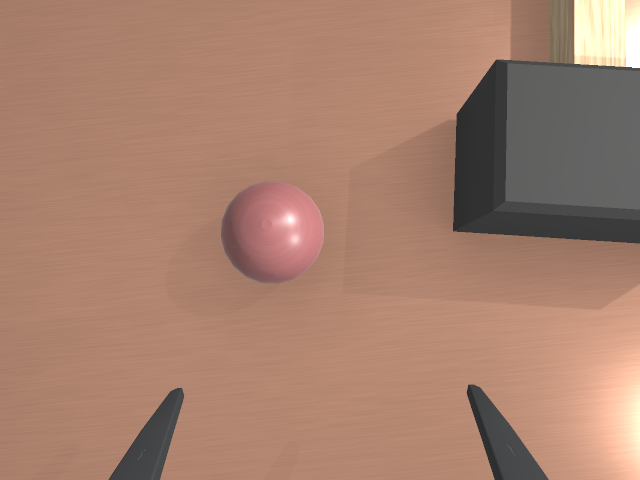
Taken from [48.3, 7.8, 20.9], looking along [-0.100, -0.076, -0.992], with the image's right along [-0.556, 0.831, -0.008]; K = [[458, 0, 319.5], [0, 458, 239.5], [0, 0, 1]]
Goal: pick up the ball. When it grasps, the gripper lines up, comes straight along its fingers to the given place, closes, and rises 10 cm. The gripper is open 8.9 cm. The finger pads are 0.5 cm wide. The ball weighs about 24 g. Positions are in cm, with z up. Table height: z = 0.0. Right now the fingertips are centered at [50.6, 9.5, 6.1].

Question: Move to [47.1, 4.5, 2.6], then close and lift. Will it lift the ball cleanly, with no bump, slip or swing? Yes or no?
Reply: Yes

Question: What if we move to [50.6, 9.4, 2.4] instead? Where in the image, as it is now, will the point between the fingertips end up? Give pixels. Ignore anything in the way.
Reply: [323, 370]

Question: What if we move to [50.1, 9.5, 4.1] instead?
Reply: [333, 366]

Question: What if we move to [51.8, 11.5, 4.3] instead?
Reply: [355, 444]

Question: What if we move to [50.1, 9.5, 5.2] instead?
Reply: [332, 372]
